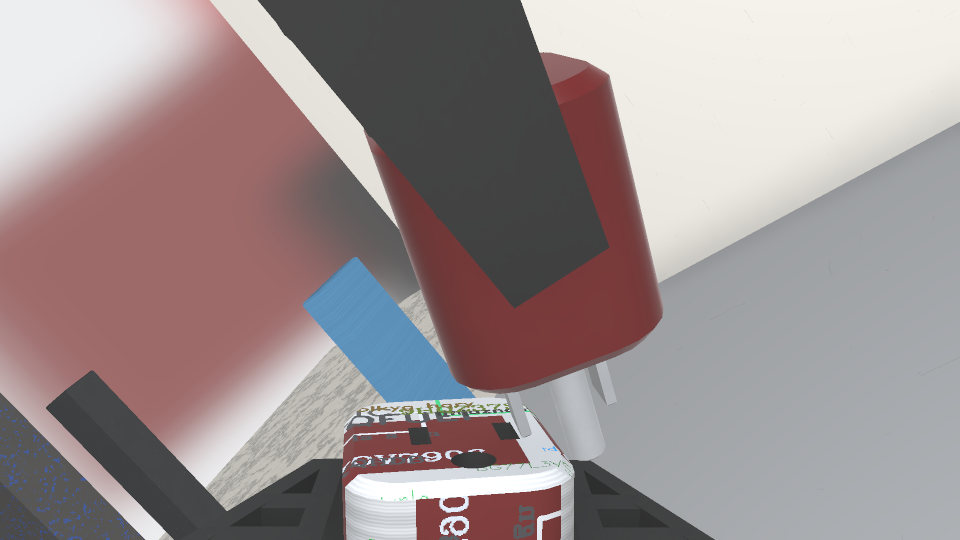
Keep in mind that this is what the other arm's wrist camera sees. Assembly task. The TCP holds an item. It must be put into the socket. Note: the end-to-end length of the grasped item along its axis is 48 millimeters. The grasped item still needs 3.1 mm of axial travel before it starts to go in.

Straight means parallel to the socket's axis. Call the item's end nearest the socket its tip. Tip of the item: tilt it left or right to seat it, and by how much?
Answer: Left by 16°
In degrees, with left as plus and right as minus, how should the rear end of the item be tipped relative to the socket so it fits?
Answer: -16°
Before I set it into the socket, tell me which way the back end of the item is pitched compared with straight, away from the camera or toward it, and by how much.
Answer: Toward the camera by 16°
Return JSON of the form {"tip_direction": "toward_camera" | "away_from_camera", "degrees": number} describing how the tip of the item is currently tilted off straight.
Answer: {"tip_direction": "away_from_camera", "degrees": 16}
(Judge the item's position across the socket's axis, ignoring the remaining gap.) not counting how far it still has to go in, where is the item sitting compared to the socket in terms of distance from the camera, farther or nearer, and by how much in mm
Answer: nearer, 1.9 mm
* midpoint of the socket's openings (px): x=467, y=445
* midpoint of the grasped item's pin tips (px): x=574, y=429
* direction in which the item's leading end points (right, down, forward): [0.29, 0.89, 0.36]
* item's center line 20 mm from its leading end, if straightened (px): x=575, y=284
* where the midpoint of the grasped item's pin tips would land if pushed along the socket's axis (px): x=574, y=450
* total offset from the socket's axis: 14.9 mm
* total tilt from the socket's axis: 22 degrees
